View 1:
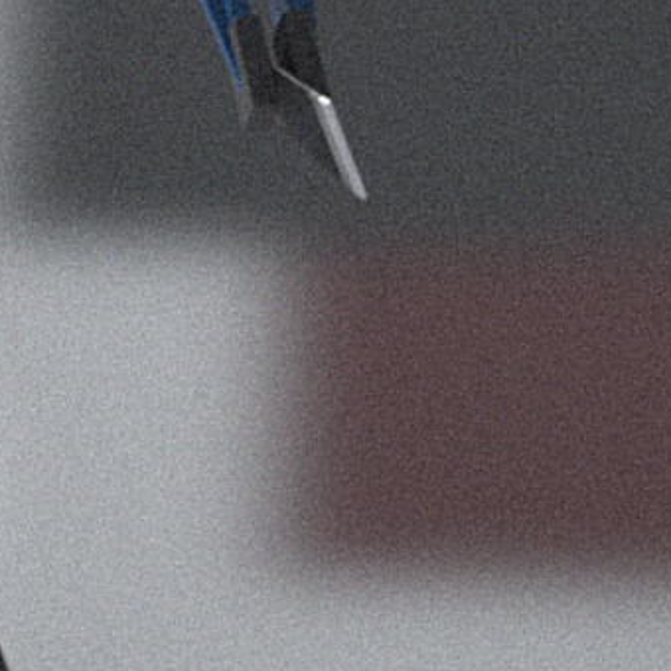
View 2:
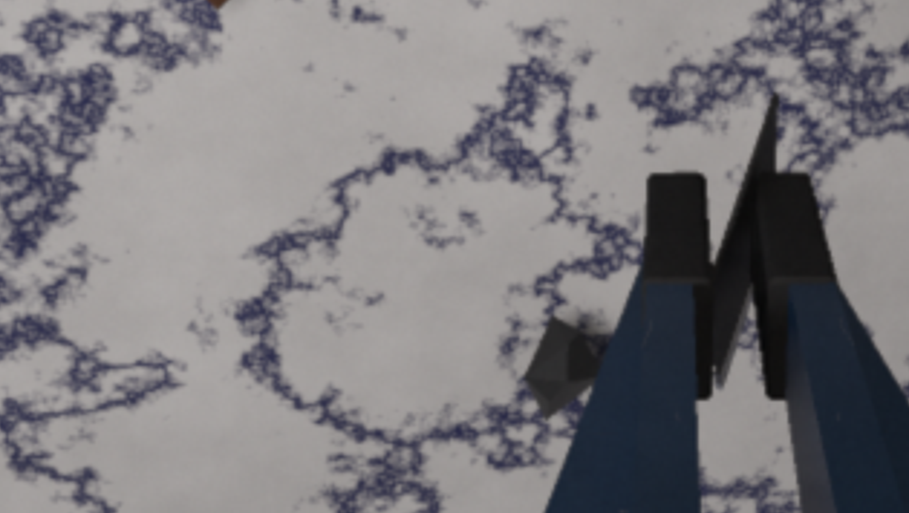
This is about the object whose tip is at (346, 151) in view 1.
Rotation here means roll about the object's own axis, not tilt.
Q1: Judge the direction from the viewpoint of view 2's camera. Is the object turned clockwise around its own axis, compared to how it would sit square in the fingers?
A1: Yes

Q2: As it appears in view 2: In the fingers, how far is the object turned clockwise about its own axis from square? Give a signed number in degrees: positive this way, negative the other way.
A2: +20

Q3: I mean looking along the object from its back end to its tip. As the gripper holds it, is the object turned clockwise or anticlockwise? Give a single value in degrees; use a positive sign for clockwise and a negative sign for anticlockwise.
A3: +20

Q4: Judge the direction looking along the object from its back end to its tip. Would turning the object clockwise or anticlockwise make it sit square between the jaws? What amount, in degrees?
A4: Anticlockwise, 20°
